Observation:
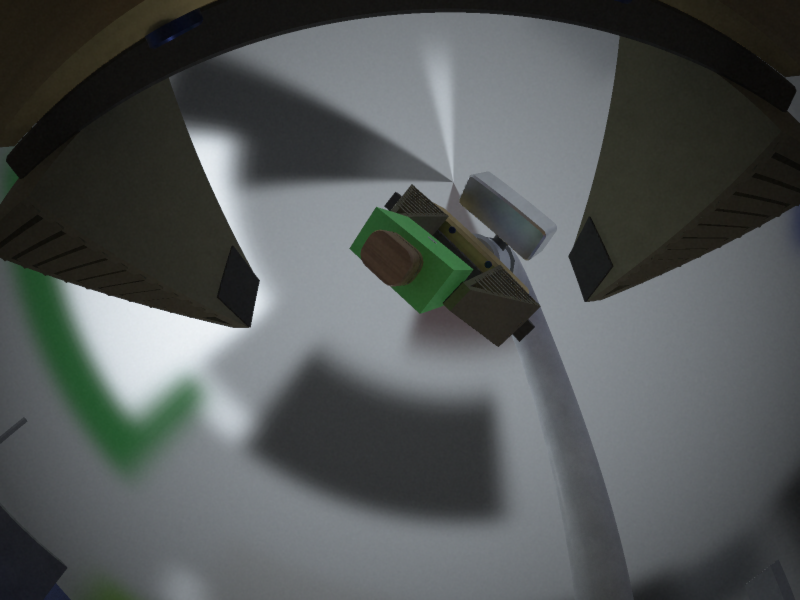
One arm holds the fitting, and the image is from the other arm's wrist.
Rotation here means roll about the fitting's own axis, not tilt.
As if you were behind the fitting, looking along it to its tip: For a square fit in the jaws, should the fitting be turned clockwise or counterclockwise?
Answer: Counterclockwise
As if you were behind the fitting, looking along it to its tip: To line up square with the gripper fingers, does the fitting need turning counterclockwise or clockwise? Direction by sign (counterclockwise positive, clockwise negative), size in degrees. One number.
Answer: 5
